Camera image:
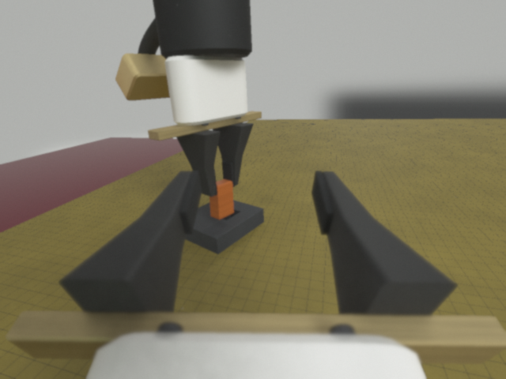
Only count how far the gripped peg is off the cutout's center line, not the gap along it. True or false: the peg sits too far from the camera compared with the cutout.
False

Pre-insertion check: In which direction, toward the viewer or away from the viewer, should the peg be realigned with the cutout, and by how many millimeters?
Away from the viewer, 13.5 mm

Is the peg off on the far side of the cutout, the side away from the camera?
No

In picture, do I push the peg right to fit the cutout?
Yes

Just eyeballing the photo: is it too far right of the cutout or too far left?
It's too far left.
